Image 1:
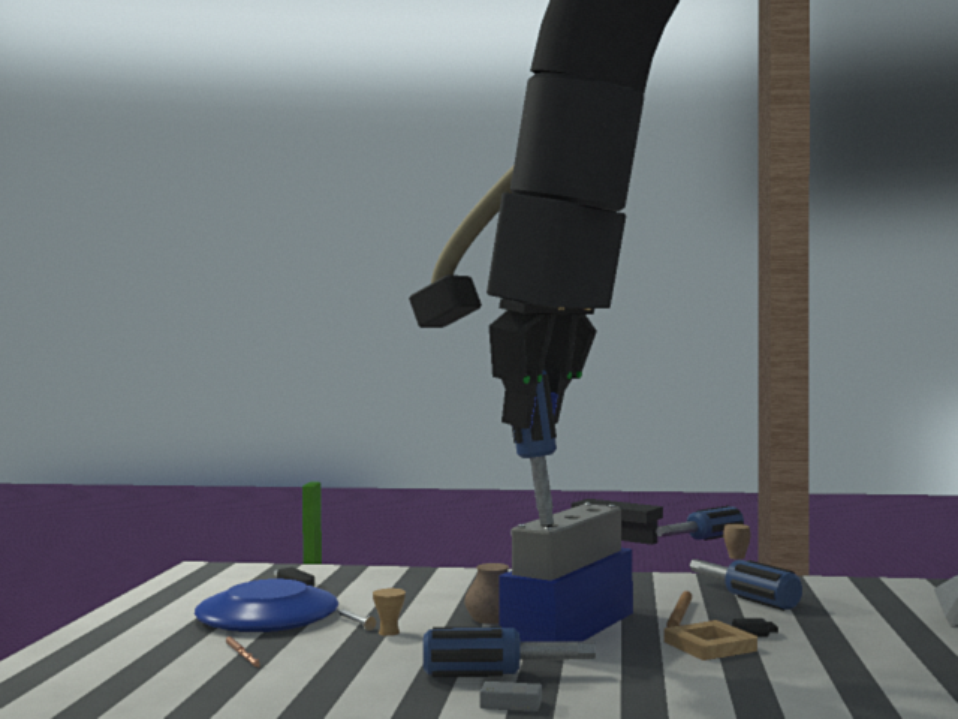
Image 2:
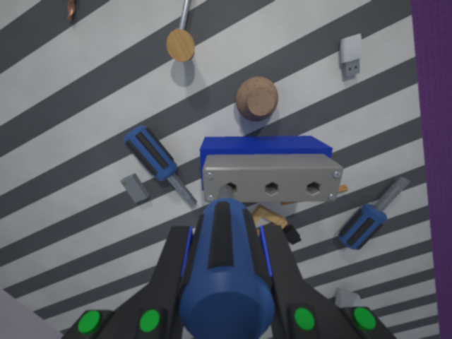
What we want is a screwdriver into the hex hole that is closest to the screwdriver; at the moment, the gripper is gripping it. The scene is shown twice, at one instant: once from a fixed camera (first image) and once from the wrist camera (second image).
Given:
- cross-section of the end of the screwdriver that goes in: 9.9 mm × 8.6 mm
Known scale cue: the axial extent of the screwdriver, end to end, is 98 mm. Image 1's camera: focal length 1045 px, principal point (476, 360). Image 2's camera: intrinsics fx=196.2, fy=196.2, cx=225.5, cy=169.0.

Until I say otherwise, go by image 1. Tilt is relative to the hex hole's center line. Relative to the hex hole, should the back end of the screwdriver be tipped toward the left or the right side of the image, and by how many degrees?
Toward the right side, 8 degrees
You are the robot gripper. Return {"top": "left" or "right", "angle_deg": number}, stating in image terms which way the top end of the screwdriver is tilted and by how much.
{"top": "left", "angle_deg": 8}
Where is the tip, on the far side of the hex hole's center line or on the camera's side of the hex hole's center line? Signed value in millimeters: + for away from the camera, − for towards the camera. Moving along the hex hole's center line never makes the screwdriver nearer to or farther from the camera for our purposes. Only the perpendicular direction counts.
-2.9
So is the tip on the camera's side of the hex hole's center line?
yes
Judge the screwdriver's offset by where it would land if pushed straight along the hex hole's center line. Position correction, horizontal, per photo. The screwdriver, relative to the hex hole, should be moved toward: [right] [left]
Right
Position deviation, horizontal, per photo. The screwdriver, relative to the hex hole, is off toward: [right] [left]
Left
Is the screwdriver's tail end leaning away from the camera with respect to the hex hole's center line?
yes
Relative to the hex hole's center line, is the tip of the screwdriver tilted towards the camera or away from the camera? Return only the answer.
towards
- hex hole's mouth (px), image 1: (549, 525)
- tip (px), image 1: (547, 524)
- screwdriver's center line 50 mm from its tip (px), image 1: (536, 445)
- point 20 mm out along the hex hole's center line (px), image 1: (549, 493)
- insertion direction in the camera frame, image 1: [0.01, 1.00, 0.04]
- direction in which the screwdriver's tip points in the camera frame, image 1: [0.14, 0.99, -0.05]
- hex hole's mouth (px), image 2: (230, 189)
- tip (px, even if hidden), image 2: (225, 190)
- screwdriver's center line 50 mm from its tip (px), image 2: (226, 225)
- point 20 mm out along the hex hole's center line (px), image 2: (230, 204)
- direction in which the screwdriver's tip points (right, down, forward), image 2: [0.00, -0.24, 0.97]
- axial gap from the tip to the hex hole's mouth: 0.8 mm
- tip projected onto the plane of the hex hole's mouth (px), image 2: (225, 189)
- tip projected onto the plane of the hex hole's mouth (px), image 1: (547, 526)
